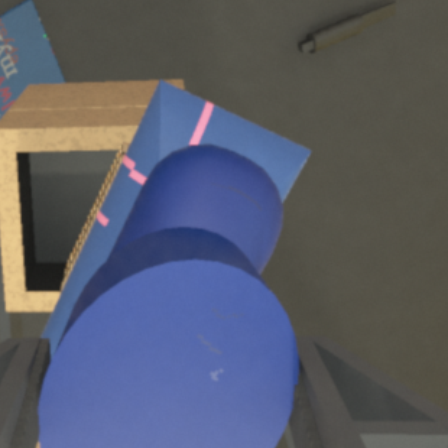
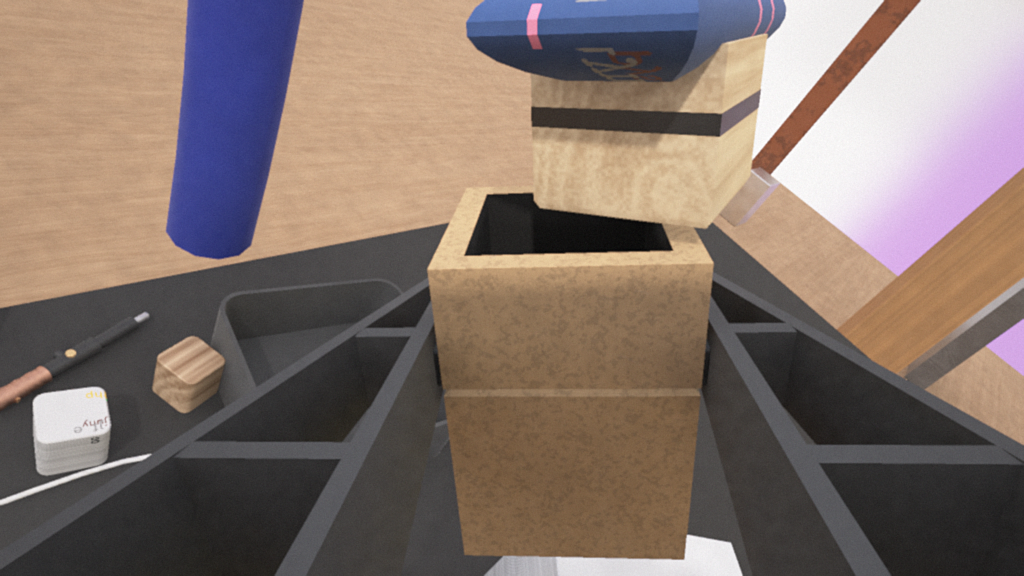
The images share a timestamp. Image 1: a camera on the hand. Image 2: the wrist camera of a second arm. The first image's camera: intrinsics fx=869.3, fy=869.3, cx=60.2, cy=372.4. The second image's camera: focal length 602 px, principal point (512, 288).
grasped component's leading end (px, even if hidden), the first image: (155, 228)
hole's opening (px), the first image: (92, 223)
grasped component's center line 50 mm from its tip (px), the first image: (162, 374)
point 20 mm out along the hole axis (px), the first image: (82, 270)
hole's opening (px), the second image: (566, 218)
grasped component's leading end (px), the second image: (646, 195)
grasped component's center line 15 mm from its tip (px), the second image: (653, 57)
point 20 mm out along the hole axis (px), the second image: (563, 37)
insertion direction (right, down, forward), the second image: [0.06, 0.90, 0.44]
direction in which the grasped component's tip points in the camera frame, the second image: [0.04, 0.91, 0.41]
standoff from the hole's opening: 2.6 mm
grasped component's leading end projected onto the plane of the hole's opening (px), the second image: (645, 216)
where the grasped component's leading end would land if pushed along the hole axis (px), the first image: (155, 223)

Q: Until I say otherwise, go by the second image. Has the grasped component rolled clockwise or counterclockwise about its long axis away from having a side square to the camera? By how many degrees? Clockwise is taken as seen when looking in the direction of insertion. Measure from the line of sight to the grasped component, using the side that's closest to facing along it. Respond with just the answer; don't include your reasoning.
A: clockwise, 18 degrees

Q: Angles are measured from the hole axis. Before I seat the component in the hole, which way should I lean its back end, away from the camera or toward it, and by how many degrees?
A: Toward the camera, by 2 degrees.

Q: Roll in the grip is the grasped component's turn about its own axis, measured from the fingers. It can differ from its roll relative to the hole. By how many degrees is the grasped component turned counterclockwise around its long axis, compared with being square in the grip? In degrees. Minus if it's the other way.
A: -26

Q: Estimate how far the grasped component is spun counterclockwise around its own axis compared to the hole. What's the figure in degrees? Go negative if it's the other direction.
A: -26

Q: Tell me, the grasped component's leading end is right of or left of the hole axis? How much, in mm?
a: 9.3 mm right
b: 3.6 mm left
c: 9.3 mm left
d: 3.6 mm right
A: a
